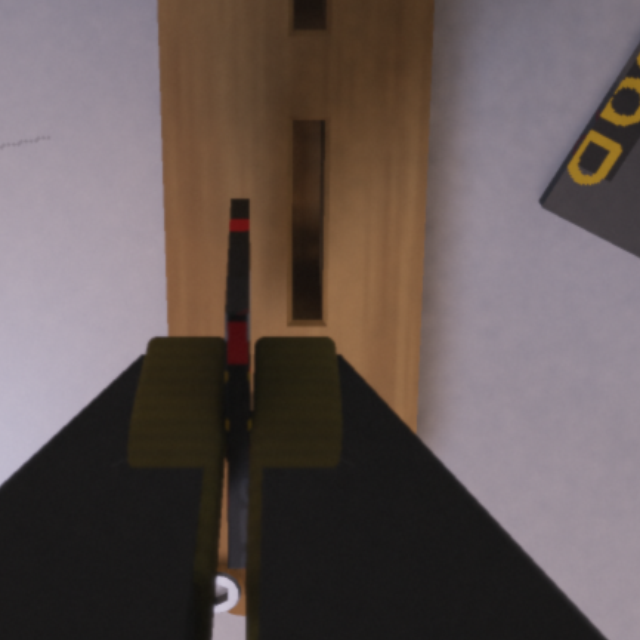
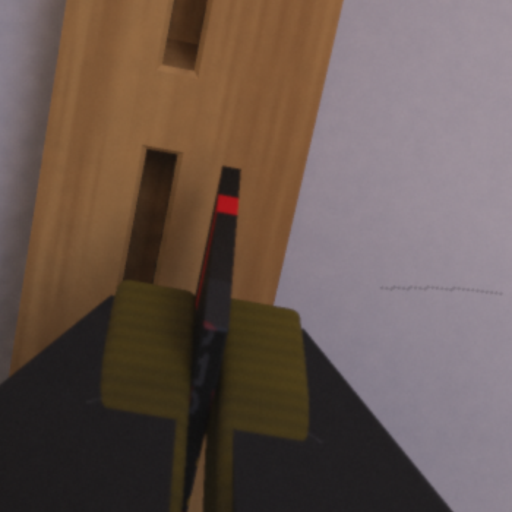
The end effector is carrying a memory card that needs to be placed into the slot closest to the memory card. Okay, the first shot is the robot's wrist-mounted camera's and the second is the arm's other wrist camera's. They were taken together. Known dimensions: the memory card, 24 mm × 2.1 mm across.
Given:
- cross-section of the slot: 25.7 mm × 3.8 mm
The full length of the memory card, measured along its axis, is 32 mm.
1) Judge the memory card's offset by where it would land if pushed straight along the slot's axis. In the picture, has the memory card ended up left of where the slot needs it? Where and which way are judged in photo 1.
Yes
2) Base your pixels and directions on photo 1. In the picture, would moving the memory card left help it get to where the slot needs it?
No
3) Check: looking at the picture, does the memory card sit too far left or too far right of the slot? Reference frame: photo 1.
Too far left
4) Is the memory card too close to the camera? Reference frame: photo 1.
No.
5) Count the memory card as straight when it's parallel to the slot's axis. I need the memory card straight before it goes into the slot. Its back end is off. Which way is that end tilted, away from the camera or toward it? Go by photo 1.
Toward the camera.
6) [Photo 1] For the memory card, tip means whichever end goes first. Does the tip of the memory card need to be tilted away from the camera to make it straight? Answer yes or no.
no
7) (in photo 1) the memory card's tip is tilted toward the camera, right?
no
